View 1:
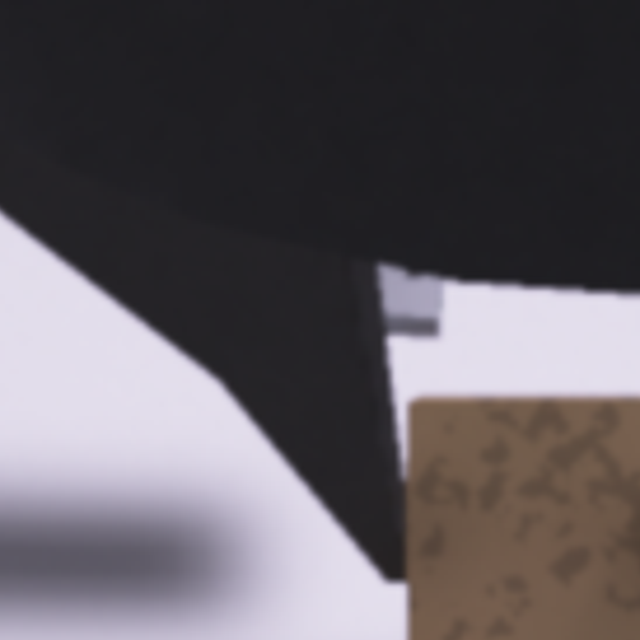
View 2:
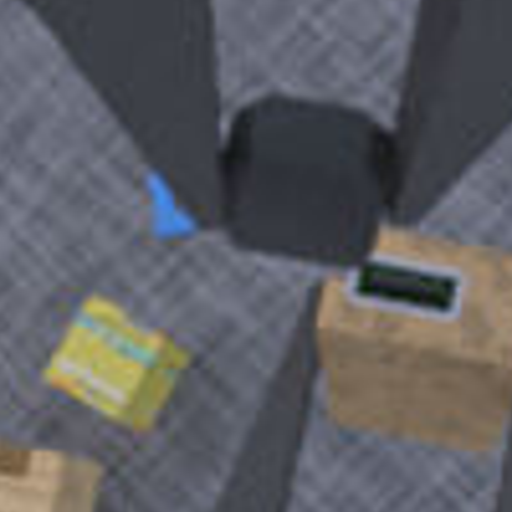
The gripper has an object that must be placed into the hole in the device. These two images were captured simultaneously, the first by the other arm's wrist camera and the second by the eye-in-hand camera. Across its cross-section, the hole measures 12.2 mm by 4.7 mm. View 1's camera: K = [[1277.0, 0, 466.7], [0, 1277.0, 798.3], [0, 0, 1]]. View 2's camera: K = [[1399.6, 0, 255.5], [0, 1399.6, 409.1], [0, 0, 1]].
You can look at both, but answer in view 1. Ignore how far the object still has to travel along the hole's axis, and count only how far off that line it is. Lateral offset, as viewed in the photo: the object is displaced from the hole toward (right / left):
Left
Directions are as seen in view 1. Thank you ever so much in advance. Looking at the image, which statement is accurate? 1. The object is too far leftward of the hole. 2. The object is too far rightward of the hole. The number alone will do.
1
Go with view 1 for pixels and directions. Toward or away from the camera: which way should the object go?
Away from the camera
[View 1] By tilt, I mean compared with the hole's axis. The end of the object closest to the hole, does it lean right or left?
It leans left.
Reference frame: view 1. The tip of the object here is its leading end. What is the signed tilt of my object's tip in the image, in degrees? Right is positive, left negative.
-5°
